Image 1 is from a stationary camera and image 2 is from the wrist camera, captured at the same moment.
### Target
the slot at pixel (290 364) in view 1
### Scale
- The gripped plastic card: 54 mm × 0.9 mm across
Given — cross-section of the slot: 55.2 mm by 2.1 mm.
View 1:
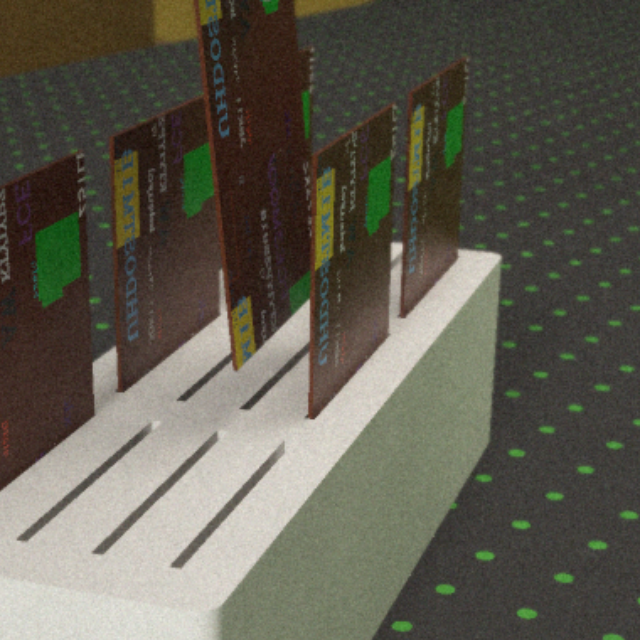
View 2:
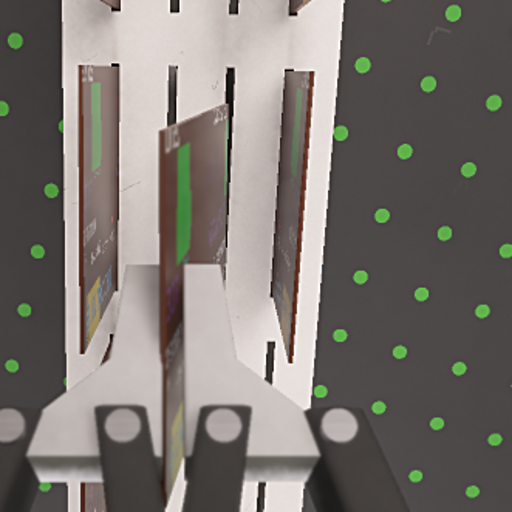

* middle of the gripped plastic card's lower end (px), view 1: [279, 327]
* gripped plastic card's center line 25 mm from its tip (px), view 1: [267, 208]
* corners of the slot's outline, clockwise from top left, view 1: [239, 408], [325, 325], [333, 326], [249, 410]
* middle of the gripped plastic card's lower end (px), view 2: [224, 223]
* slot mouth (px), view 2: [225, 185]
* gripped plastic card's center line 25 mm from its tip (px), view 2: [212, 244]
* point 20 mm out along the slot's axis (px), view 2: [226, 197]
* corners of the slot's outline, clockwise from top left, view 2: [226, 68], [235, 68], [224, 294], [216, 294]
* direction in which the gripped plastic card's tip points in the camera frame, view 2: [0.16, -0.30, 0.94]
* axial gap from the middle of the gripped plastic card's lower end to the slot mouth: 10.6 mm
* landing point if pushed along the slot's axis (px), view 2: [224, 215]
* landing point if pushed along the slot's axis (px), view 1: [278, 376]
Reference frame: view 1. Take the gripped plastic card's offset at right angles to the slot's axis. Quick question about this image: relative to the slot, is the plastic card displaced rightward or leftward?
It's displaced leftward.
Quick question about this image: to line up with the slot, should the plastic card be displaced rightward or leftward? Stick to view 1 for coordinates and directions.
It should be displaced rightward.
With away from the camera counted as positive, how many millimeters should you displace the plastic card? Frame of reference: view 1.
6.9 mm
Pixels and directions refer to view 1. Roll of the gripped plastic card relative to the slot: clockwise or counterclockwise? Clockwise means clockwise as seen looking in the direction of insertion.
counterclockwise
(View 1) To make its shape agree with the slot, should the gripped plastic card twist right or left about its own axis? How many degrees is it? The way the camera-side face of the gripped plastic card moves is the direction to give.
2° left
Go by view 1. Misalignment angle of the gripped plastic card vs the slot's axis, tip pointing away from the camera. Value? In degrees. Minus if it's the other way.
-2
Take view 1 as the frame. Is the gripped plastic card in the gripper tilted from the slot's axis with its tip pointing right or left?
right
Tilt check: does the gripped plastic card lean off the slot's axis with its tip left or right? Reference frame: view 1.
right
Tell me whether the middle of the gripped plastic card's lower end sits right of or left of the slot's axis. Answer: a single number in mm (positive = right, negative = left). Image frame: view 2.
-0.2
